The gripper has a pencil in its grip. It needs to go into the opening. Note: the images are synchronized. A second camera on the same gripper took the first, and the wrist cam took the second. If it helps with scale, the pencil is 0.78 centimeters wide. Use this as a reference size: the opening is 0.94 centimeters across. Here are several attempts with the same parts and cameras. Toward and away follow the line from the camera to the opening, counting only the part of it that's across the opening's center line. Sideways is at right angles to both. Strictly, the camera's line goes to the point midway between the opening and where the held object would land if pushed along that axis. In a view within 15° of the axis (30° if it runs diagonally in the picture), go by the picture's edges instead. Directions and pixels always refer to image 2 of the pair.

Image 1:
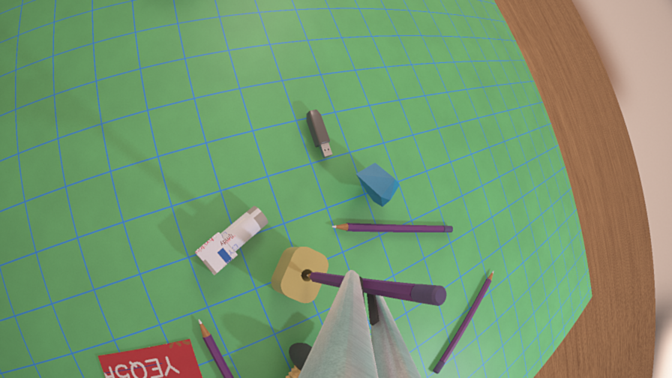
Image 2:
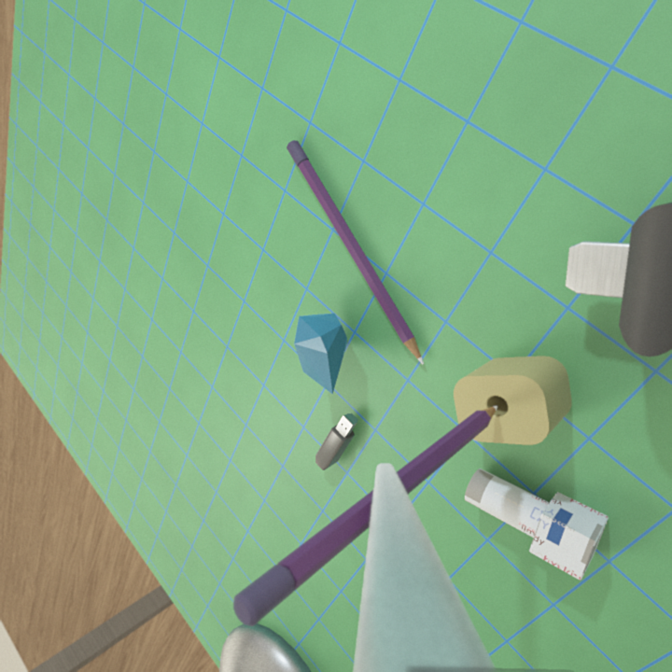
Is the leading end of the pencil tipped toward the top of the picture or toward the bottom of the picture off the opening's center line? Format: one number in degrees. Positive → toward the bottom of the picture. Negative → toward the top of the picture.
0

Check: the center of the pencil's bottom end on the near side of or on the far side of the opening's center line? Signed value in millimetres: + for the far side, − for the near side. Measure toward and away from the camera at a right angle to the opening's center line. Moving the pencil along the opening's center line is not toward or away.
0.0

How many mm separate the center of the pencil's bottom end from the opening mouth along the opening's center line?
0.6 mm

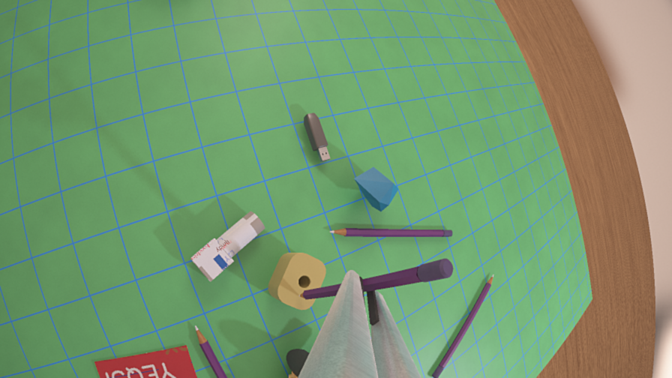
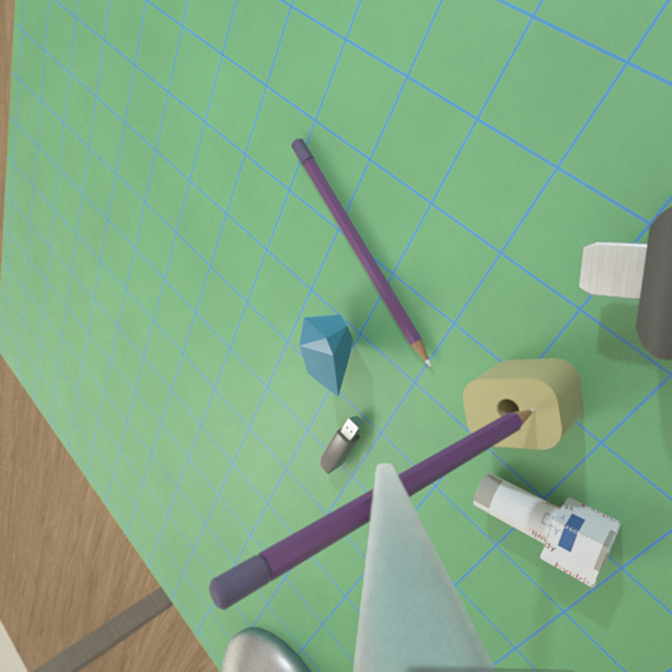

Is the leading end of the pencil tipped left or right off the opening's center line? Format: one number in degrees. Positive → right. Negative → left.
11

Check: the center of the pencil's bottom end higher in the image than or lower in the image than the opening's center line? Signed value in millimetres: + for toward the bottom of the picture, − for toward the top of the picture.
-3.5

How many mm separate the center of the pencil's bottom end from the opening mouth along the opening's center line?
0.2 mm

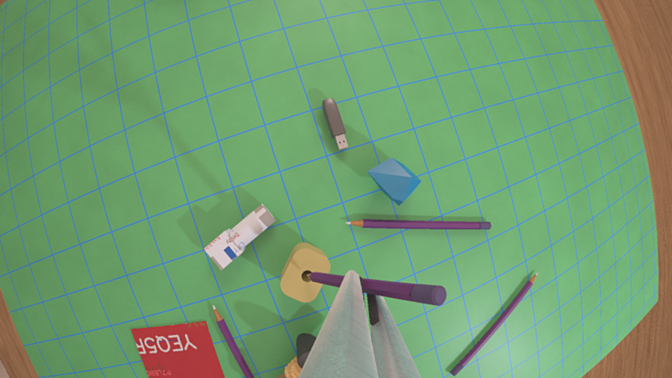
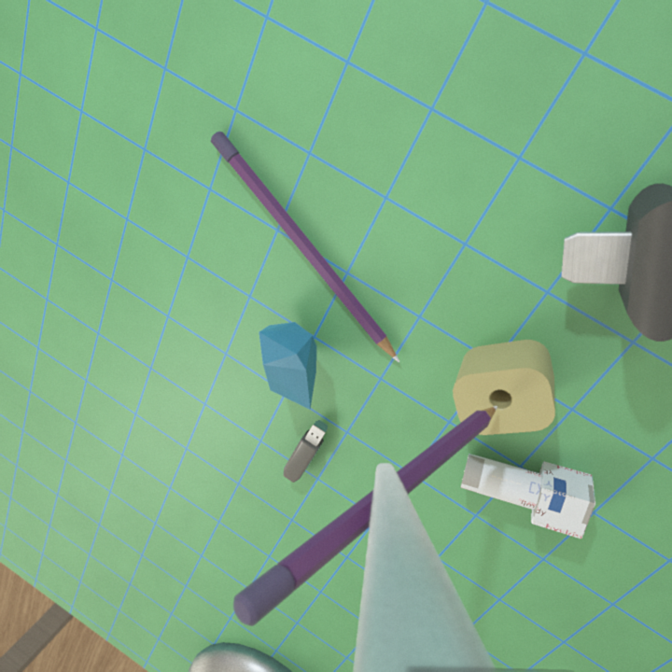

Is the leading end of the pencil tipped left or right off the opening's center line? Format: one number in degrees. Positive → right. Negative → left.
19

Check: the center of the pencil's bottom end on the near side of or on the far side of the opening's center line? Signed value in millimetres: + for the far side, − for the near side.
1.4

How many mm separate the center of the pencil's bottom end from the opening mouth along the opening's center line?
4.3 mm

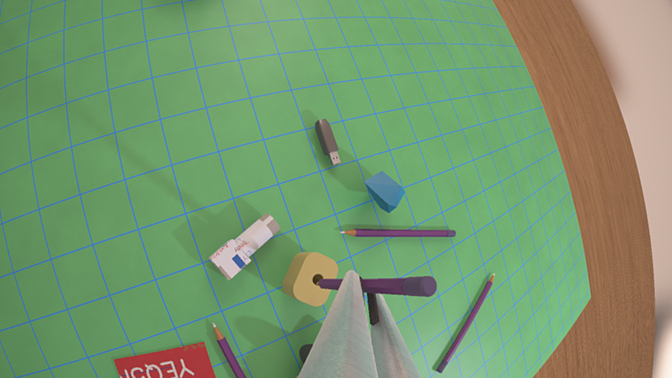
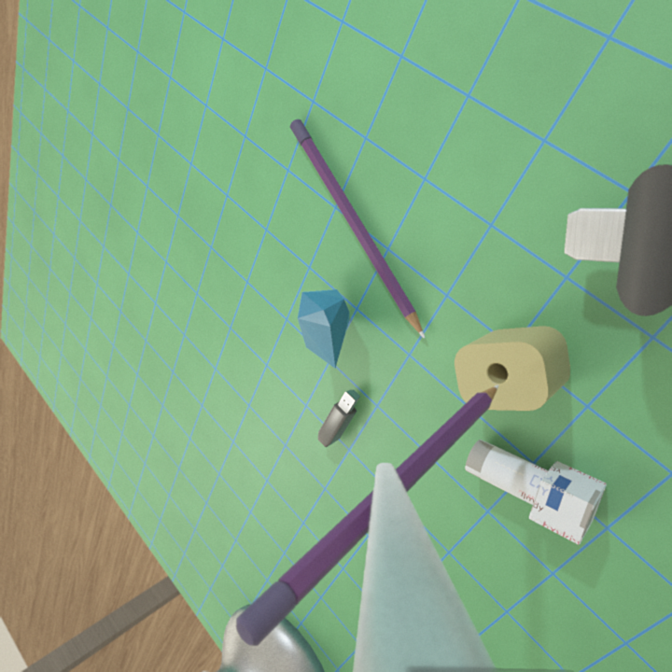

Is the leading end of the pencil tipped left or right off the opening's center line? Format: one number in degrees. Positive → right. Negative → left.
0

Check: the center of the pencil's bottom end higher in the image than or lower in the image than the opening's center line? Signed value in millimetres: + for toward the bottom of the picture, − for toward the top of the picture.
2.0

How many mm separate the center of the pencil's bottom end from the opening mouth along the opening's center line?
8.6 mm

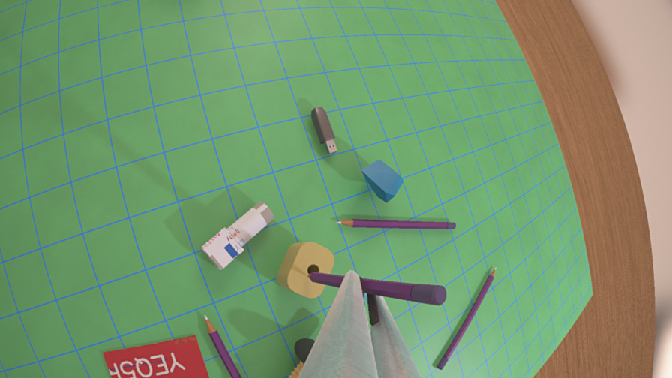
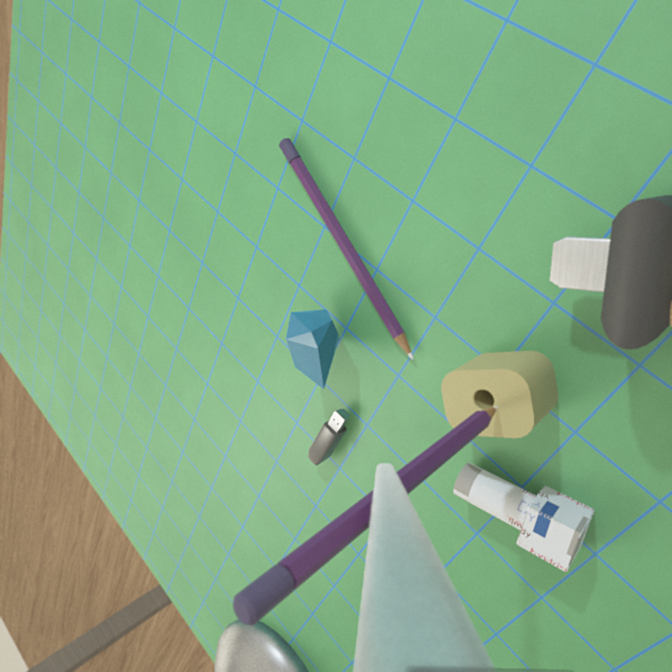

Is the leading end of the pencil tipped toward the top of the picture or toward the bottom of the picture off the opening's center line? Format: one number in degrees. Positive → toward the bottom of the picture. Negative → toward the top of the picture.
0

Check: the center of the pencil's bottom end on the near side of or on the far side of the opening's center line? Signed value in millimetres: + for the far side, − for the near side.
-3.0

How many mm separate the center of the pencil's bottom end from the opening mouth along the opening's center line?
0.2 mm
